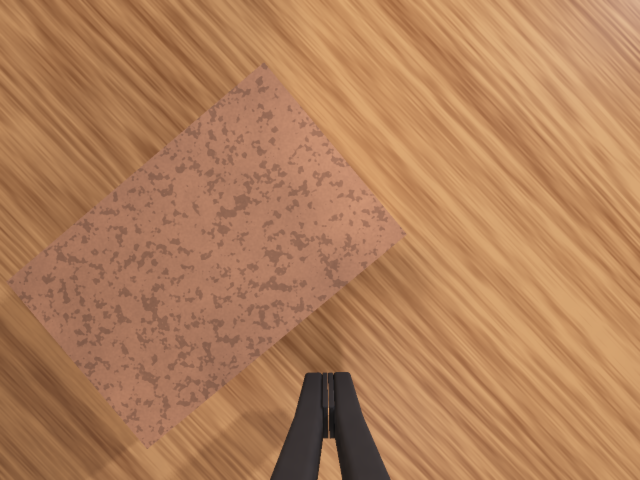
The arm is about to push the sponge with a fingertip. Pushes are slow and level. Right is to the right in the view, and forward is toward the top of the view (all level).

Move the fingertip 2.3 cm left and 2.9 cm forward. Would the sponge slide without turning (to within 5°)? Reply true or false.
true

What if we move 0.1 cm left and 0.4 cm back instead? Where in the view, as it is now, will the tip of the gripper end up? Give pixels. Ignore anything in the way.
(325, 398)
